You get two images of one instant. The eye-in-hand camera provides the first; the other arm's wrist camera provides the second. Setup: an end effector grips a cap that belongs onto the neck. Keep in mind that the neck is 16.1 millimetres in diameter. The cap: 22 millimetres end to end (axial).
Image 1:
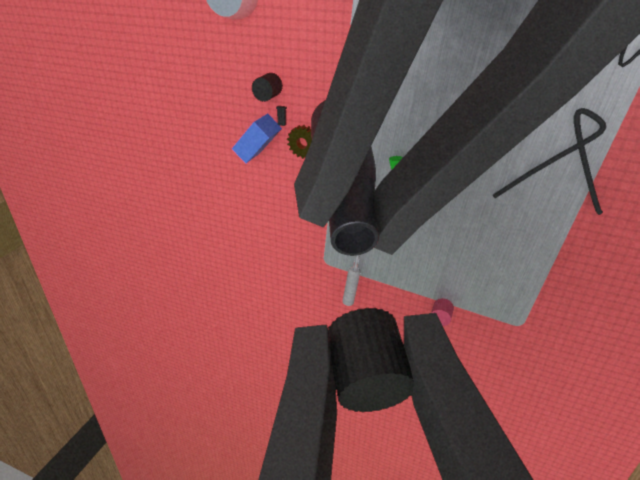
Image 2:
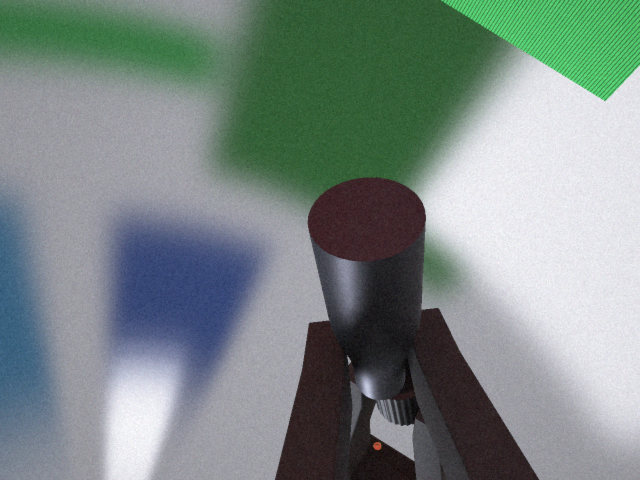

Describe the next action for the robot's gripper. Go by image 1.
Swing the cap's back end 5° to the left, pivoting on its leading end. Move the cap 1.8 mm to the right and 14.5 mm toward the viewer. Then push it straight on.
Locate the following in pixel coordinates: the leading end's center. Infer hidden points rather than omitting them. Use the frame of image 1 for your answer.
[361, 329]
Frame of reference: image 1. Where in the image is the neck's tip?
[354, 240]
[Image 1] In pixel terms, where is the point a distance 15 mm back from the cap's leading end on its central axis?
[371, 372]
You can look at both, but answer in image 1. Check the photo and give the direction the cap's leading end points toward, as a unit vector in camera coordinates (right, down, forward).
[-0.14, -0.70, 0.70]
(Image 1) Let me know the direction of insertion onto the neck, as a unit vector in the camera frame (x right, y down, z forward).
[-0.05, -0.71, 0.70]
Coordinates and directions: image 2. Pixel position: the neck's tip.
[379, 376]
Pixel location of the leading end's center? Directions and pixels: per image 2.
[398, 372]
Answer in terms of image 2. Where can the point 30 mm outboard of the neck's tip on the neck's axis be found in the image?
[383, 412]
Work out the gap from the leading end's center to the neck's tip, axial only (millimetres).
25.0
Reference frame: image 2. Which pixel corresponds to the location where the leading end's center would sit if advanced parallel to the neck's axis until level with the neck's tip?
[397, 339]
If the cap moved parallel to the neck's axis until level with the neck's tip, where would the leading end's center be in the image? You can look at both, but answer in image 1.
[353, 268]
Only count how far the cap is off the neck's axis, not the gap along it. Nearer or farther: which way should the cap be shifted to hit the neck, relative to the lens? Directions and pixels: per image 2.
Nearer
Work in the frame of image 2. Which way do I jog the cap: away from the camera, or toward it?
toward
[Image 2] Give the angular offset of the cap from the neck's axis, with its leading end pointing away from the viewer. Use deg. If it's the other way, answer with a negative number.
3
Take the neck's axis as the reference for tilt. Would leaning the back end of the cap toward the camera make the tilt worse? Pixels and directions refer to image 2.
Yes
